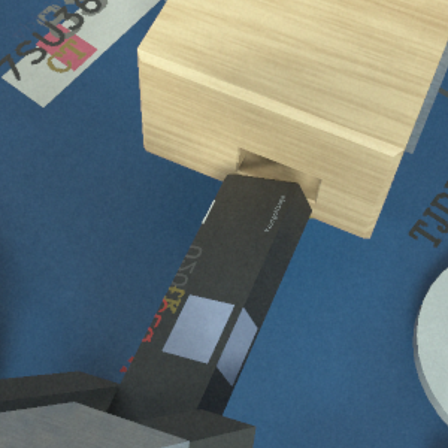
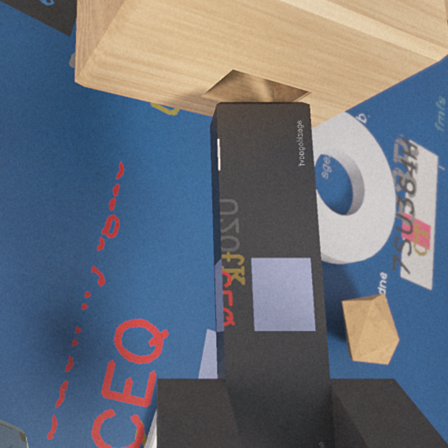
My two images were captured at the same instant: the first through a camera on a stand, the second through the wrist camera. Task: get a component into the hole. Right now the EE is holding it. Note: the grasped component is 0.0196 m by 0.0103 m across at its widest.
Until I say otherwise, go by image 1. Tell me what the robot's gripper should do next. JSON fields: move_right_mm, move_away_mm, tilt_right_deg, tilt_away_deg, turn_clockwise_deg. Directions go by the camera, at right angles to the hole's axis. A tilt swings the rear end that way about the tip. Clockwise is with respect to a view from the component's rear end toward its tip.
{"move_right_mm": 0.0, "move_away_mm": 0.0, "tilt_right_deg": 0, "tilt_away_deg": 0, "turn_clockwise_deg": 25}
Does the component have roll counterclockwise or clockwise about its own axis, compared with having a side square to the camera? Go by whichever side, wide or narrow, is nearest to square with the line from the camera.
Counterclockwise
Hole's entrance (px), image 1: x=277, y=175
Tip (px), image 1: x=271, y=188
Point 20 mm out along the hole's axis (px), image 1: x=244, y=243
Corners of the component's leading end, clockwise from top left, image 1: x=234, y=174, x=298, y=182, x=308, y=202, x=246, y=193
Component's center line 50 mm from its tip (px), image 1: x=182, y=374
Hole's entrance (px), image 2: x=256, y=94
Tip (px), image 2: x=257, y=110
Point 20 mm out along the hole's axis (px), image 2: x=260, y=180
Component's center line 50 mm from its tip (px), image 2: x=268, y=341
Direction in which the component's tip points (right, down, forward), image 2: [0.00, -0.98, 0.19]
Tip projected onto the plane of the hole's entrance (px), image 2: x=256, y=94
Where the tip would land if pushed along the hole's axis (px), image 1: x=277, y=175
